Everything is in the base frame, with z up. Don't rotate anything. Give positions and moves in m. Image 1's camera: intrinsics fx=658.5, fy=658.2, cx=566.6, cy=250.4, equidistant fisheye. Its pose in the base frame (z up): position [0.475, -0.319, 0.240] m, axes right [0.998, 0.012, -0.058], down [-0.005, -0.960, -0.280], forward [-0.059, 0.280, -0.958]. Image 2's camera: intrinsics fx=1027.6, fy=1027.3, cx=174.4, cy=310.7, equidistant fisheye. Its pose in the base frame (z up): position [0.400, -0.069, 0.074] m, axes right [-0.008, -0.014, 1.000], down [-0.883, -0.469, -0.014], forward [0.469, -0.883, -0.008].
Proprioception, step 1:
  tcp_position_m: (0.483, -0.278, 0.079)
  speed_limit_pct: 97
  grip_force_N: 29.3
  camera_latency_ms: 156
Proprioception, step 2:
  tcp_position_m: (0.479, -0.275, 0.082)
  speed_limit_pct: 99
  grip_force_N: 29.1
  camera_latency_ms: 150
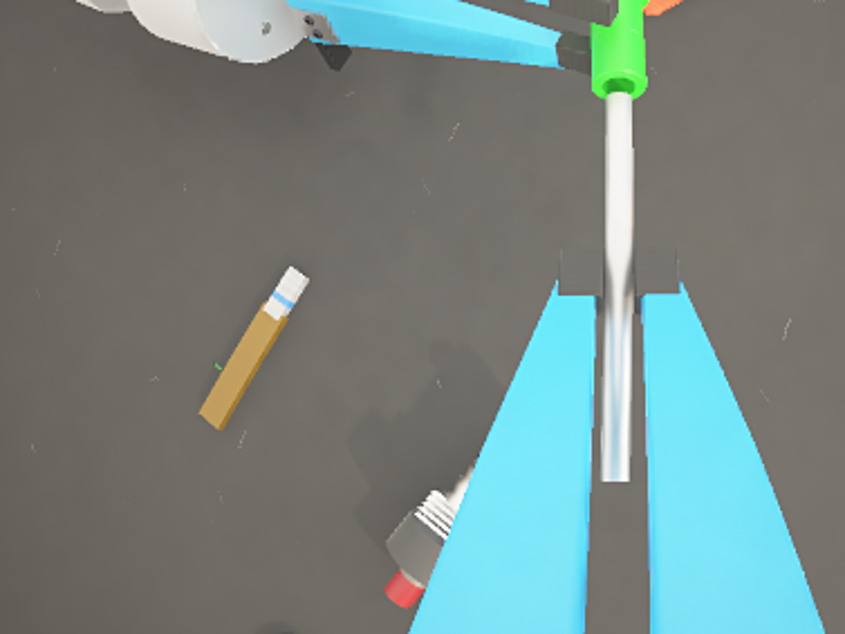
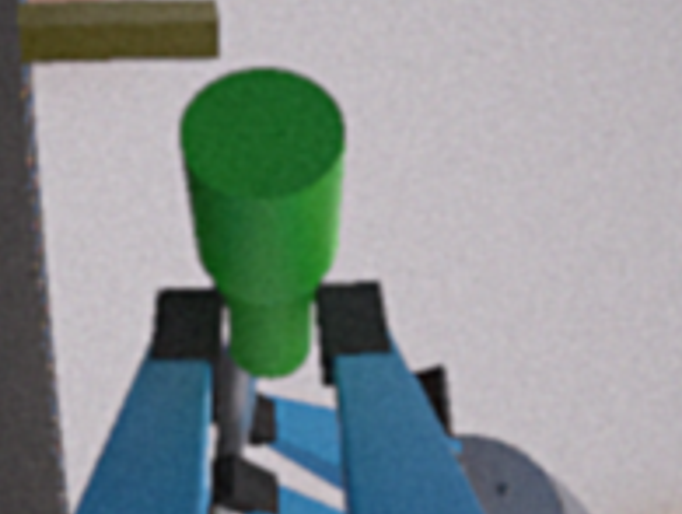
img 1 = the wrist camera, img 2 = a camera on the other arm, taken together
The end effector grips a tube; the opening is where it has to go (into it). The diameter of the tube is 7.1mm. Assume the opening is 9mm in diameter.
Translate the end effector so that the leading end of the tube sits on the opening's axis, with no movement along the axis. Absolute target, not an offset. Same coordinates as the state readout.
(0.479, -0.275, 0.087)
